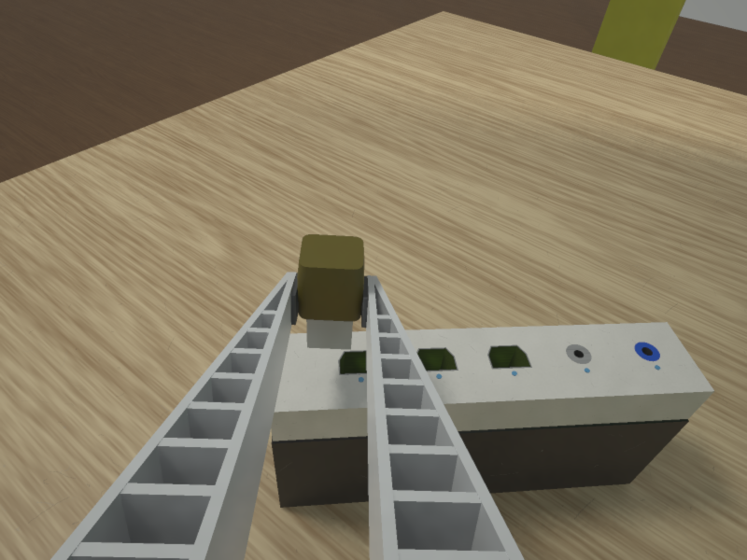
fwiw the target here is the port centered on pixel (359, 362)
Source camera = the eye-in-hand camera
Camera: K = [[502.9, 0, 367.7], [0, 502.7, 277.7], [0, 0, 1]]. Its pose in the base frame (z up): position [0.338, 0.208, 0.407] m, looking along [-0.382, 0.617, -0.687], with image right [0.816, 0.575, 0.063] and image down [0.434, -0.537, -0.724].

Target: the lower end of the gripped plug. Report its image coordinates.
(329, 337)
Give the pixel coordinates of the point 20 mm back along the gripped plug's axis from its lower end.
(330, 295)
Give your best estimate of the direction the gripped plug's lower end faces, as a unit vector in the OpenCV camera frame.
[-0.07, 0.72, 0.69]
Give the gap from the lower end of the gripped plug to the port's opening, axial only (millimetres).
18.4
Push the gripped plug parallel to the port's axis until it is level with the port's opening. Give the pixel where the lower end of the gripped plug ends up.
(329, 370)
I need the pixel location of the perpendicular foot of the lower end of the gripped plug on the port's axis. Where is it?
(362, 329)
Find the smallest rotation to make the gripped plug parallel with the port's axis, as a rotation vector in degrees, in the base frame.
[0, 0, 0]
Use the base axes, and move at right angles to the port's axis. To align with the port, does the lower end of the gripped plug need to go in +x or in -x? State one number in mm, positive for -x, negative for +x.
-6.3
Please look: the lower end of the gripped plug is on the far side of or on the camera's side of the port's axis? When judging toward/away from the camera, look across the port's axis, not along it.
camera's side
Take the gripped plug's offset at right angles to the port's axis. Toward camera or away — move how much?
4.3 mm away from the camera.
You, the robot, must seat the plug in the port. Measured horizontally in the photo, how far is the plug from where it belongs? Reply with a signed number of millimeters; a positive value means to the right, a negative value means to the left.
-10.7 mm
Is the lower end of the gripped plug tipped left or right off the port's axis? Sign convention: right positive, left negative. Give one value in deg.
0
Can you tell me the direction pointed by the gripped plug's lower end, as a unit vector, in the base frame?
[0.00, 0.00, -1.00]
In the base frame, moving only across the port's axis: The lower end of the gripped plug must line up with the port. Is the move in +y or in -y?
+y
